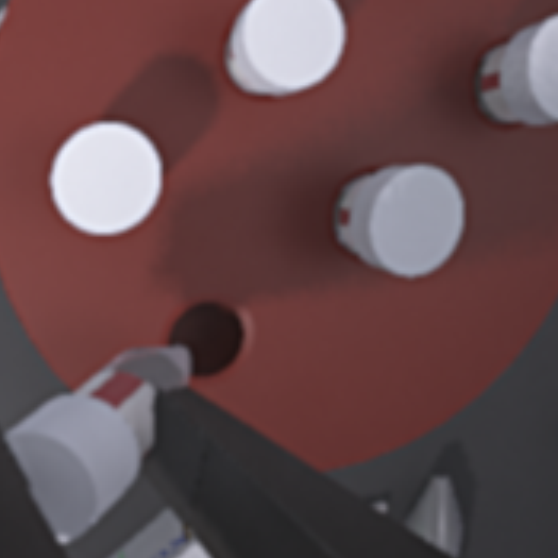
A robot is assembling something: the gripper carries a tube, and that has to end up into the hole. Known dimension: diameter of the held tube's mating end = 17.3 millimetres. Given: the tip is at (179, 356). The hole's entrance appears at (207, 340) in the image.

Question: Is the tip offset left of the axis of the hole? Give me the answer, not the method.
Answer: Yes

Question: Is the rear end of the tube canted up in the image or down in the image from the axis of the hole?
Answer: Down

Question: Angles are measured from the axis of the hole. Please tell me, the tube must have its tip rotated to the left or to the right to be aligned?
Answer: To the left.

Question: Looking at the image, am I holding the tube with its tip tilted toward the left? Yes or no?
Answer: No

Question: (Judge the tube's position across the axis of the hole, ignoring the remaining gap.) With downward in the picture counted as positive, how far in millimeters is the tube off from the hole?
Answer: -2 mm
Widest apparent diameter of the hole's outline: 83 px
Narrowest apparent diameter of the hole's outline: 72 px
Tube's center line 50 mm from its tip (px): (49, 479)

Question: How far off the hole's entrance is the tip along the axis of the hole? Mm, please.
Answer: Unclear when looking along the axis: probably 9 to 31 mm. A side view would settle it.
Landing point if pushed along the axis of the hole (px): (170, 337)
